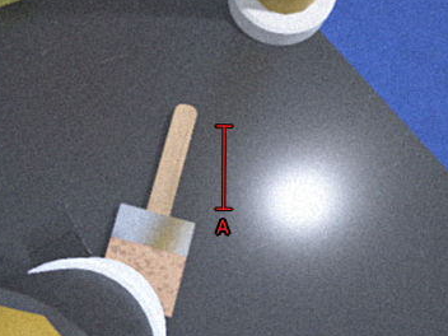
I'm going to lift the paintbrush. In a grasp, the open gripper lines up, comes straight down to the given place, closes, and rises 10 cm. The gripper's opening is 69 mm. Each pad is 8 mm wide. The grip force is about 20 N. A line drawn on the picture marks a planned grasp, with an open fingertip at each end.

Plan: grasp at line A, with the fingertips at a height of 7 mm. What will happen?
The fingers miss it, and close on air.
